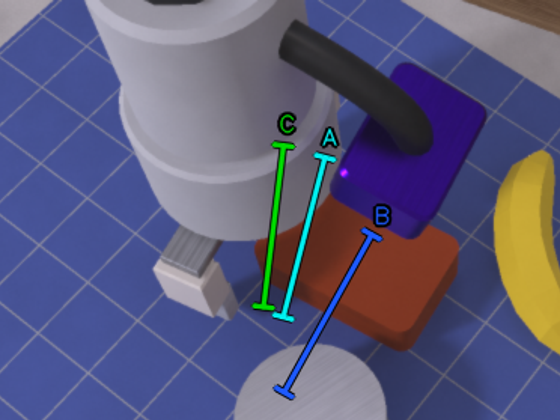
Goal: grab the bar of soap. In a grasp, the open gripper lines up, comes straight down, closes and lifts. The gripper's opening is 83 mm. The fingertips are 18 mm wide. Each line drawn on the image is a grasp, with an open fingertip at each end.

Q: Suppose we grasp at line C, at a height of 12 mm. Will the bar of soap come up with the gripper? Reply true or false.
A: false
